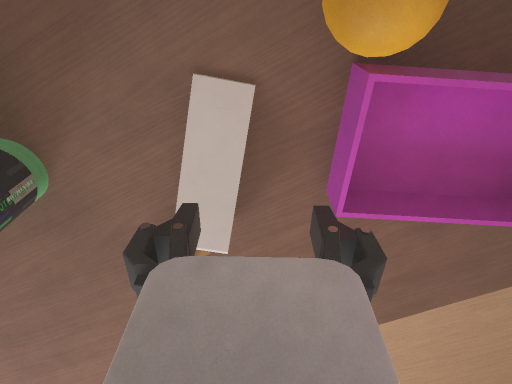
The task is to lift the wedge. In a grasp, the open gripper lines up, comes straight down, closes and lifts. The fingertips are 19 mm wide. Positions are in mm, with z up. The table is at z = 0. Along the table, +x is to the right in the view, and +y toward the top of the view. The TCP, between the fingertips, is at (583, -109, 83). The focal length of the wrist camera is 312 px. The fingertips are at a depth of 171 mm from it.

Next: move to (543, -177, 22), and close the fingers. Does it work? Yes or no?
No

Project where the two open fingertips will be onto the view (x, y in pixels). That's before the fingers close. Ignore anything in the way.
(171, 241) and (244, 242)

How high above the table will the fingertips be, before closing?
22 mm

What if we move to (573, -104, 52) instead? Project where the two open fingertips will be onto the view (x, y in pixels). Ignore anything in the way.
(191, 182) and (289, 184)

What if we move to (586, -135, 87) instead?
(207, 258) and (312, 260)
